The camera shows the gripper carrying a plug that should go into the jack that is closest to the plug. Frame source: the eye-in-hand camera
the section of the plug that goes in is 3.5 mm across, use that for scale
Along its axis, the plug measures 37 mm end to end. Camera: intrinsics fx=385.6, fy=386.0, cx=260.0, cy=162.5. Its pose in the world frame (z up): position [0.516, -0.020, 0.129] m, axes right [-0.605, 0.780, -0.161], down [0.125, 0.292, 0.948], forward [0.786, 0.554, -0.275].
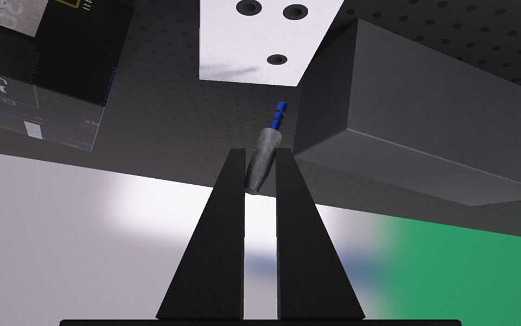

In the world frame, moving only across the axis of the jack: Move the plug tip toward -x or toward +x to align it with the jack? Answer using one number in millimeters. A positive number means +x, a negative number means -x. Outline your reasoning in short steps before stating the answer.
Move to the right ≈ -2.1 mm, along [-0.65, 0.74, -0.16]
Move away from the viewer ≈ 5.2 mm, along [0.76, 0.65, -0.03]
x: -2.1 × -0.65 + 5.2 × 0.76 = 5.3 mm
Answer: 5.3
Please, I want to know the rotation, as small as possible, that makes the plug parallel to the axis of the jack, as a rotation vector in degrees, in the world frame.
[-23, 0, -2]
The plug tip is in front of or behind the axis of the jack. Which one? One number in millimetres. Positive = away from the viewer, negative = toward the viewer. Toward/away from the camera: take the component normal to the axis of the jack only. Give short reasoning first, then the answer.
Tip at (283, 104), jack at (277, 59)
Gap along the axis ≈ 21.2 mm
Pushed straight in, it lands at (282, 52)
Its miss has a component of 6.9 px toward the viewer
Scale that way ≈ 1.34 px/mm
Offset = 6.9 / 1.34 = 5.1 mm
Answer: -5.1
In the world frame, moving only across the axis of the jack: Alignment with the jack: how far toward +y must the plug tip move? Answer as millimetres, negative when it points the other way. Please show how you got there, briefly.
Move to the right ≈ -2.1 mm, along [-0.65, 0.74, -0.16]
Move away from the viewer ≈ 5.2 mm, along [0.76, 0.65, -0.03]
y: -2.1 × 0.74 + 5.2 × 0.65 = 1.8 mm
Answer: 1.8
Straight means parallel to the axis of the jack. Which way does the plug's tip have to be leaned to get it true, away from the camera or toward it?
Toward
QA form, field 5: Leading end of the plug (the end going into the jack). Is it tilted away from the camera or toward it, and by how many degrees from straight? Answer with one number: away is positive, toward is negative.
15°
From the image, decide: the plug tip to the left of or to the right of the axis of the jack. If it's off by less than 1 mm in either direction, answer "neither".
Right
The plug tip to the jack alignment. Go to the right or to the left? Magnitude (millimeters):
Left, 2.1 mm
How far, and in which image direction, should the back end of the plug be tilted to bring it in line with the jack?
17° to the right
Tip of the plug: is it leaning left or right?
Right.
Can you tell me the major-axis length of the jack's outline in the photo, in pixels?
11 px
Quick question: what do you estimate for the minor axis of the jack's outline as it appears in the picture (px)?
5 px
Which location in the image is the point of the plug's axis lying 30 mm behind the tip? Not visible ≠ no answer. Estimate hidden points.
(257, 172)
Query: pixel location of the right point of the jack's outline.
(282, 59)
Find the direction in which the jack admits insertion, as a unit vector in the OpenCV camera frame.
[0.00, -0.97, 0.25]
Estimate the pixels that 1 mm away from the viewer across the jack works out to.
1.3
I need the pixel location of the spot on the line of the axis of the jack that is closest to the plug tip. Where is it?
(277, 109)
